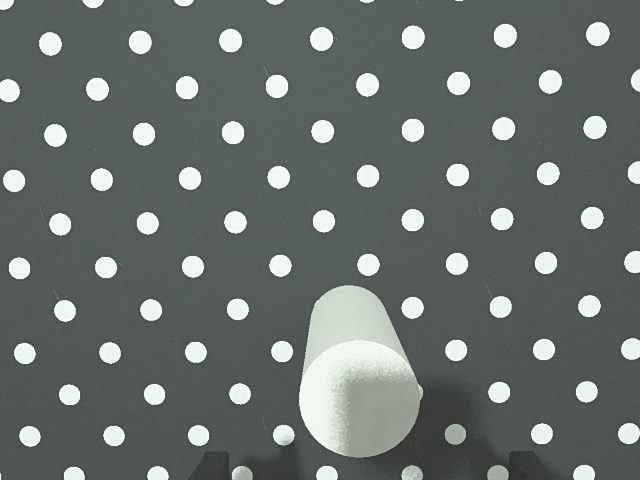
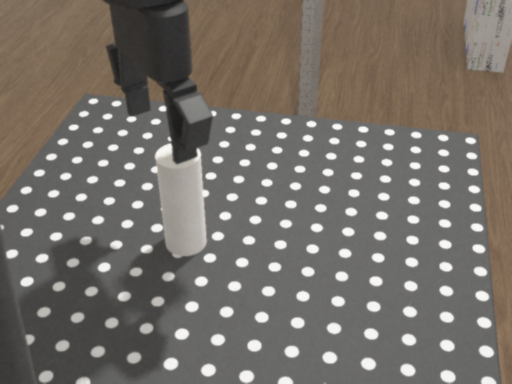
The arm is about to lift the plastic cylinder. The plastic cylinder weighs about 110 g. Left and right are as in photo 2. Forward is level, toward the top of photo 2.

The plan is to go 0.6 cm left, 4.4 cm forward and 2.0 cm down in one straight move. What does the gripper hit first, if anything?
Nothing
